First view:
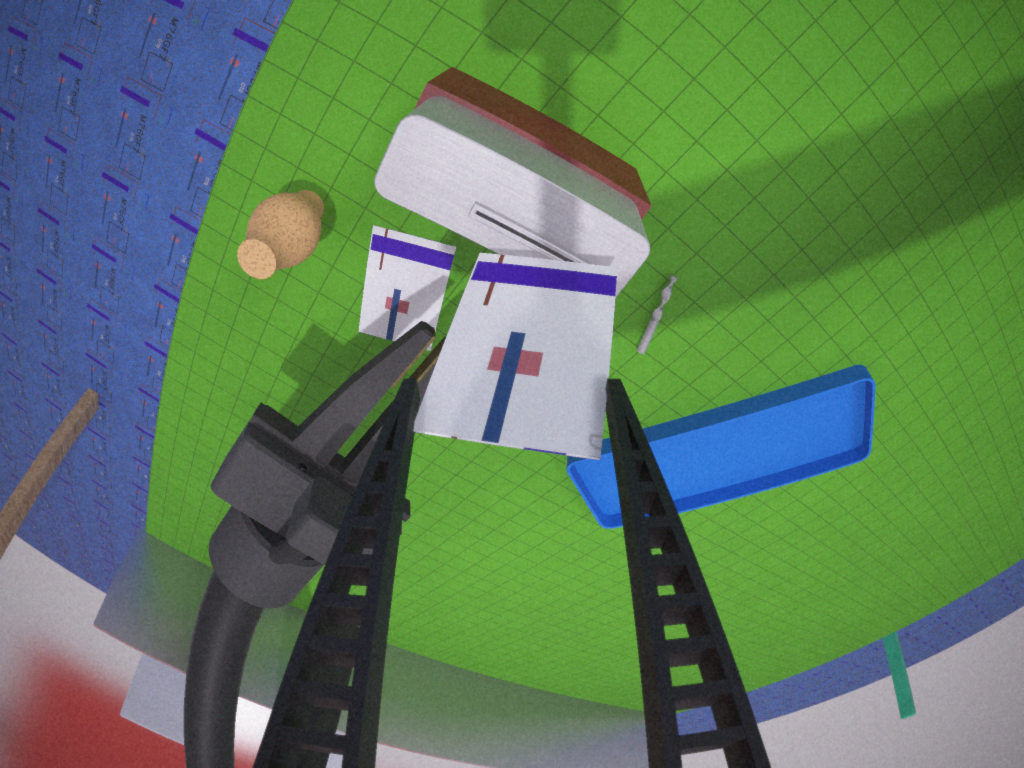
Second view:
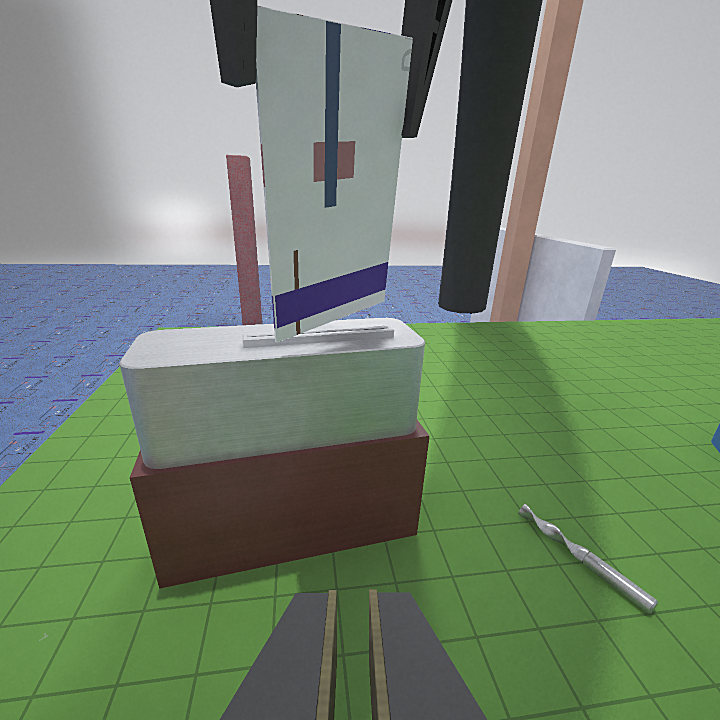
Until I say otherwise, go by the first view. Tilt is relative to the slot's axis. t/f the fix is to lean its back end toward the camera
true

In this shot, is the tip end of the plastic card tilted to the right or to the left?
It's tilted to the right.

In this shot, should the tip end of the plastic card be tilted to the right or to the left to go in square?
It should be tilted to the left.

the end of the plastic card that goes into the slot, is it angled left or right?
right

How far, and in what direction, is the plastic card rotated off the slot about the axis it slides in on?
28 degrees counterclockwise

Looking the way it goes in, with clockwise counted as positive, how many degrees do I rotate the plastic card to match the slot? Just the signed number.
+28

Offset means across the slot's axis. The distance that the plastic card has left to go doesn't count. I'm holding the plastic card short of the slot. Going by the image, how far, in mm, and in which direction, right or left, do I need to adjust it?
4.2 mm, left

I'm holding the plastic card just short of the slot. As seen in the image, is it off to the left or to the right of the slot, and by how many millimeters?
To the right, 4.2 mm

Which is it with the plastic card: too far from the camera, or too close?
Too far from the camera, 3.7 mm.
